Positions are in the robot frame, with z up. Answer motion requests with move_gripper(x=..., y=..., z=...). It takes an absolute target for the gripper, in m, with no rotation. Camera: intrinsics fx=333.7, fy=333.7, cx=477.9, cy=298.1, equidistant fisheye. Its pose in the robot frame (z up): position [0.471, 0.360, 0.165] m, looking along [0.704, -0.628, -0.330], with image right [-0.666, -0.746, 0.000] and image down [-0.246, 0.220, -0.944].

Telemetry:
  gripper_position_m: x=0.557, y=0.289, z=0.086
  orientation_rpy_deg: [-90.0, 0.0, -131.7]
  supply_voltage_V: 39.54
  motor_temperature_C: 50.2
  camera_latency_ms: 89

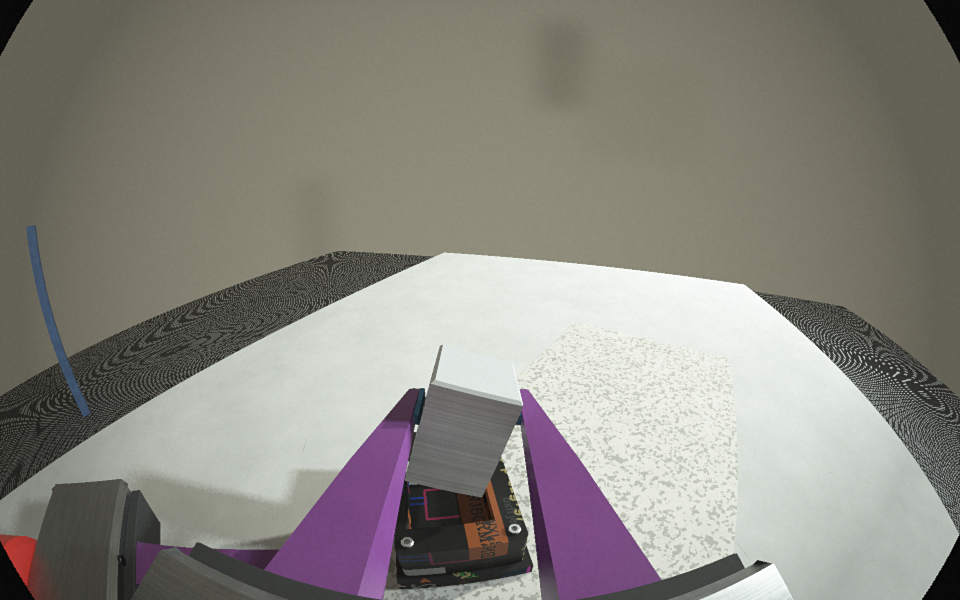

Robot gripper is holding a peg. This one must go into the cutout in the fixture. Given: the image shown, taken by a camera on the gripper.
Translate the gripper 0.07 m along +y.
move_gripper(x=0.557, y=0.359, z=0.086)
